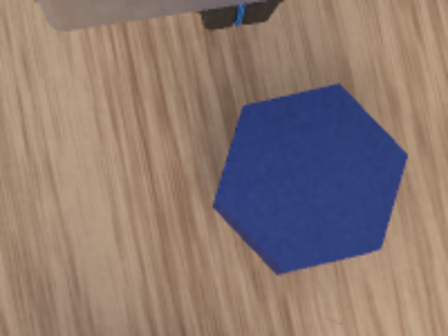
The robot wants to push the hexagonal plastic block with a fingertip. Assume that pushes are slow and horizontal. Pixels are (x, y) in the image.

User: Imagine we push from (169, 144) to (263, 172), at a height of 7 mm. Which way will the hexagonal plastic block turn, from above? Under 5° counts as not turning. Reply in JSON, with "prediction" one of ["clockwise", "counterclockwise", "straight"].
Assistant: {"prediction": "straight"}
